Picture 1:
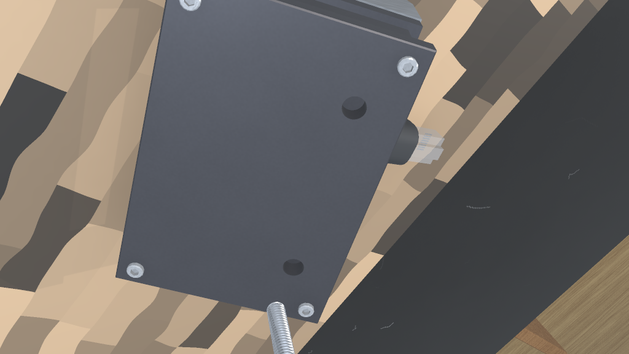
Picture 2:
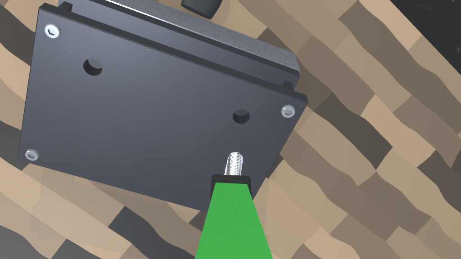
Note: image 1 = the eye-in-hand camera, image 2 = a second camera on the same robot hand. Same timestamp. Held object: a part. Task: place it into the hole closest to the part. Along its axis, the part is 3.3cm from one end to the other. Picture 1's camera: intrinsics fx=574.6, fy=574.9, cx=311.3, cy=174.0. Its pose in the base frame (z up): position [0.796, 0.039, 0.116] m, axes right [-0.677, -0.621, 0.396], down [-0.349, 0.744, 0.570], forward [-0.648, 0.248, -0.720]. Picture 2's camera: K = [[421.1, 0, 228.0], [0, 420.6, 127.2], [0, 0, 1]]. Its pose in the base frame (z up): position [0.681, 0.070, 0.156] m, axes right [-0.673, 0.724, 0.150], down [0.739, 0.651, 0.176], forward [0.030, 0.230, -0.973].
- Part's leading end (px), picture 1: (275,308)
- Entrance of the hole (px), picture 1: (293,267)
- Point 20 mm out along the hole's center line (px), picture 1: (291,315)
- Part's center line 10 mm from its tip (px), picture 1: (280,333)
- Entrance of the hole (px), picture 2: (241,116)
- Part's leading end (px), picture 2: (235,158)
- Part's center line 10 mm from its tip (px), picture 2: (232,172)
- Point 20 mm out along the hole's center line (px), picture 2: (242,149)
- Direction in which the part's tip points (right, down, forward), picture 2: [0.10, -0.38, 0.92]
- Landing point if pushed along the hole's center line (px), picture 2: (234,125)
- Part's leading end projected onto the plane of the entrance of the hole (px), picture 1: (279,262)
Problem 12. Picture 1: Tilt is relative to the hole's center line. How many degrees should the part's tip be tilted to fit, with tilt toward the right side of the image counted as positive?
10°
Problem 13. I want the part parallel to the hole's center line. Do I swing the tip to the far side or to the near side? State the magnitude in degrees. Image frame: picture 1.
7° to the near side
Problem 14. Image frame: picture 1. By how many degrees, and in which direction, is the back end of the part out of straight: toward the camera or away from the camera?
7°, toward the camera
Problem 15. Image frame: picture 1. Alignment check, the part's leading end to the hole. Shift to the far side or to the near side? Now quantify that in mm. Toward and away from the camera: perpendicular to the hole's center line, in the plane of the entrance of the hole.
1.7 mm to the far side
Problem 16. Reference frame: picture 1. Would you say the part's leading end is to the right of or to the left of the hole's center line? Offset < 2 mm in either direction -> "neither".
Left
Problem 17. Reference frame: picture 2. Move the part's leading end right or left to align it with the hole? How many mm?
2.4 mm right
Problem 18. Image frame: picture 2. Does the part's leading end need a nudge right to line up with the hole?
Yes
